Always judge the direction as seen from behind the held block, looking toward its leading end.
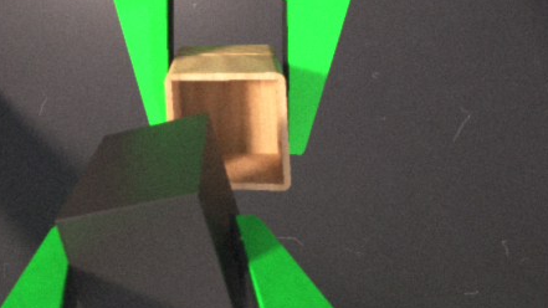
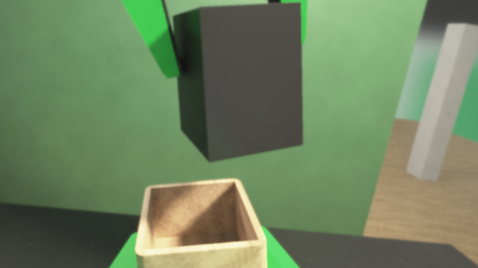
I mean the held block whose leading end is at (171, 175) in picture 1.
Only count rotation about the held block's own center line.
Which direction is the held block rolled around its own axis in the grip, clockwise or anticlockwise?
anticlockwise
